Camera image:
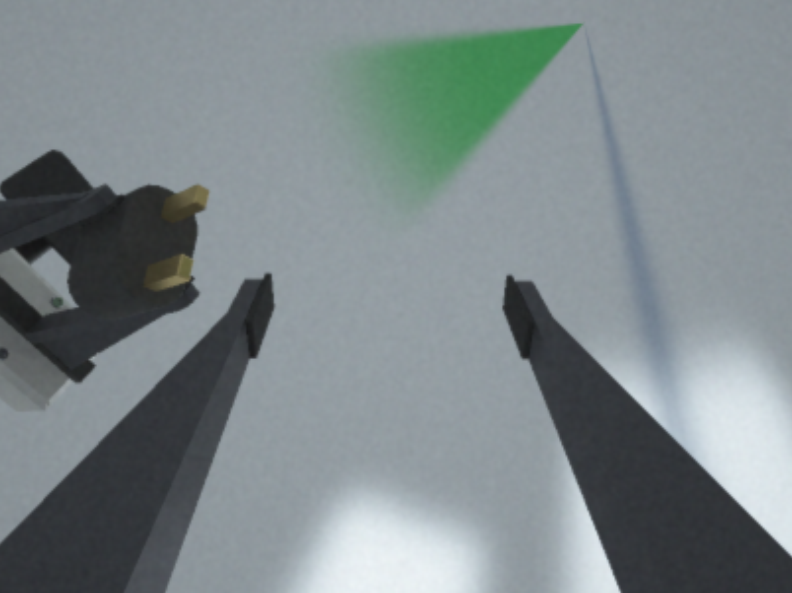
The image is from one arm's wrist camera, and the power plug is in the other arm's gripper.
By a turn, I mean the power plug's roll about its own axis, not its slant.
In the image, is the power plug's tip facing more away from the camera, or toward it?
Toward
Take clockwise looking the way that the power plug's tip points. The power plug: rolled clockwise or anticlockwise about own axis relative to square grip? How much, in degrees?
27° clockwise
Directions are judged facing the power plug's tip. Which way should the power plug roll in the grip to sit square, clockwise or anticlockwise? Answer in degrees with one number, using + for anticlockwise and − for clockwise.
-27
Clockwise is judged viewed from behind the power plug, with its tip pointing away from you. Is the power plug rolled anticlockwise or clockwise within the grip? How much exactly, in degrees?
27° clockwise
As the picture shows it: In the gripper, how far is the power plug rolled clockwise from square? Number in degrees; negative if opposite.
-27
